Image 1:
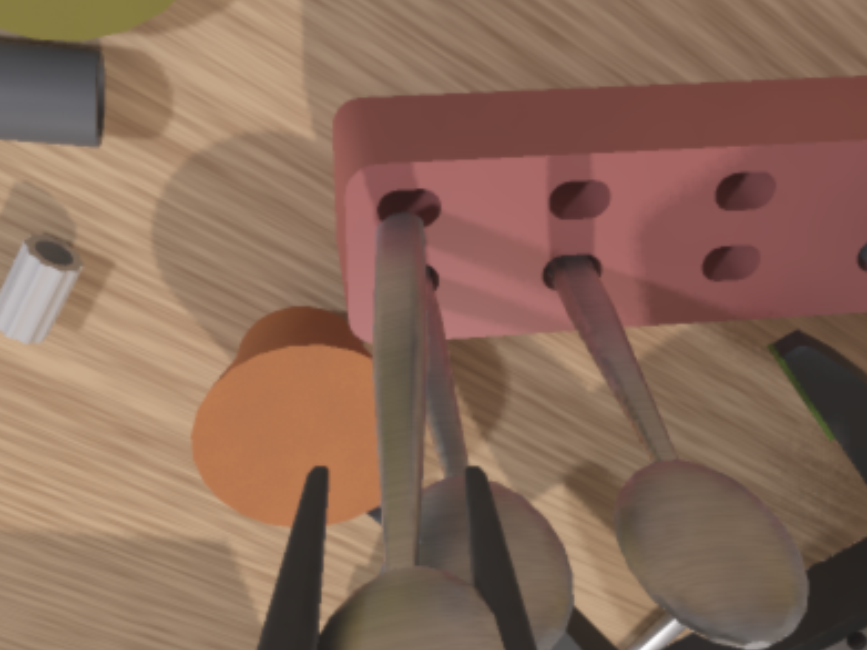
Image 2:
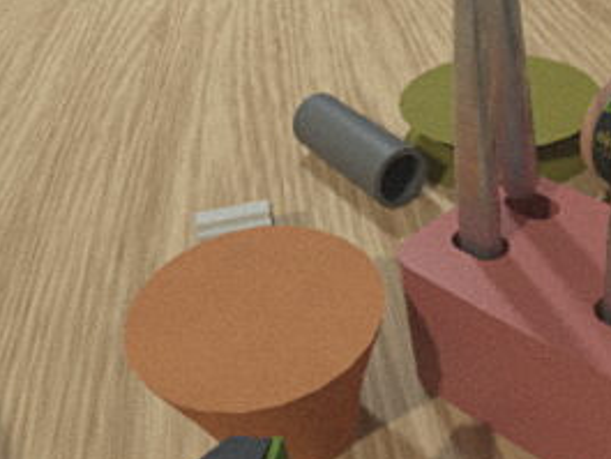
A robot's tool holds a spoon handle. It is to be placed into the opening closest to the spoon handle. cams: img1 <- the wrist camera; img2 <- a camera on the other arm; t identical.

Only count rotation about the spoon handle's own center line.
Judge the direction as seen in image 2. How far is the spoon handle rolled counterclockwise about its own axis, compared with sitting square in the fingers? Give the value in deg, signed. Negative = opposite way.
17
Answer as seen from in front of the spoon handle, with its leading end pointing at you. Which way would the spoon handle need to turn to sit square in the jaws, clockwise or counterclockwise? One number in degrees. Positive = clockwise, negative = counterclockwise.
-17
